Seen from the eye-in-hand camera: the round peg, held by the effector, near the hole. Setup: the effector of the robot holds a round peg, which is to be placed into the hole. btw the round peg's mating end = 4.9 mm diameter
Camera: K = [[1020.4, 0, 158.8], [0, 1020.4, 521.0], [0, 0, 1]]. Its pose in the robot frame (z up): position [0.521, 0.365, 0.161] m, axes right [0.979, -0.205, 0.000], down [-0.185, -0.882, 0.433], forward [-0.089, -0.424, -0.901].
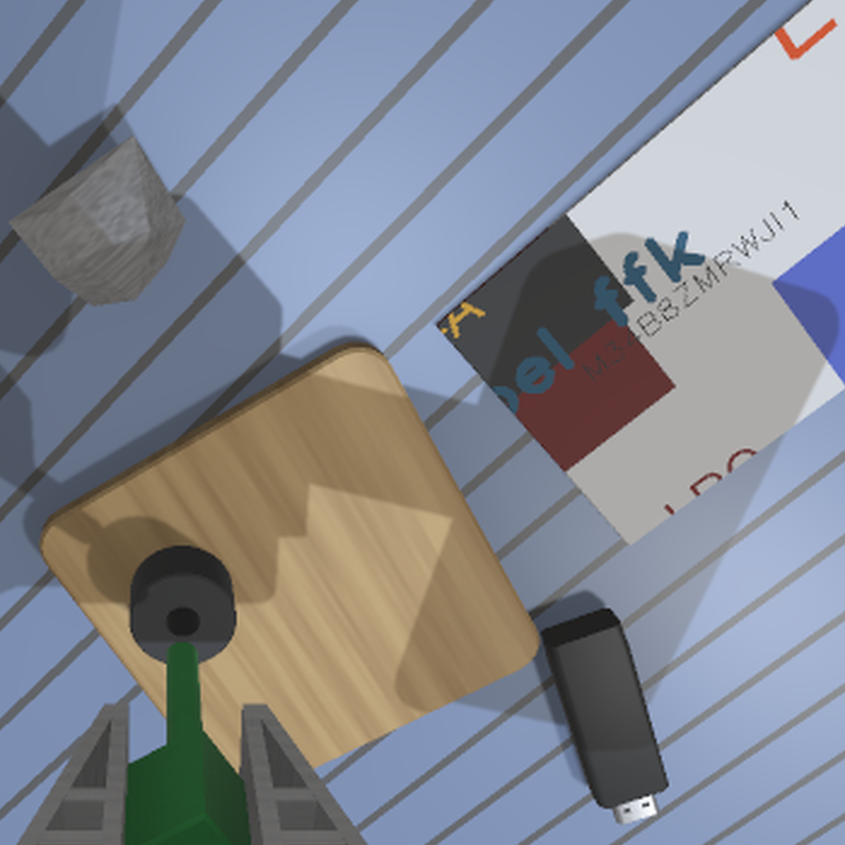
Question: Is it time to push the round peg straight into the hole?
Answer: Yes. It's lined up and straight, so guide it straight in.
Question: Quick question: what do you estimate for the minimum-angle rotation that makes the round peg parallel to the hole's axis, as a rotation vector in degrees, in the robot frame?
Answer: [0, 0, 0]
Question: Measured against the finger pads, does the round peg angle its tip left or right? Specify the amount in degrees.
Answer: 0 degrees
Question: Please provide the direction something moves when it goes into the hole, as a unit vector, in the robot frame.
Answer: [0.00, 0.00, -1.00]
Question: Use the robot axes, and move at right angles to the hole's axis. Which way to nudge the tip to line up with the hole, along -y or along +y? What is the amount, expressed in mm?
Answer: 0.2 mm -y
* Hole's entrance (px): (182, 621)
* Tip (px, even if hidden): (182, 653)
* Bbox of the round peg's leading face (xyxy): [169, 643, 194, 663]
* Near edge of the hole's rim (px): (182, 607)
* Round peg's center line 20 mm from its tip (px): (184, 733)
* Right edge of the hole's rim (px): (200, 621)
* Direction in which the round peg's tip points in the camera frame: [0.00, -0.43, 0.90]
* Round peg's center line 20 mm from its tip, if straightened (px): (184, 733)
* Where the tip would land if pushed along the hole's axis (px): (180, 621)
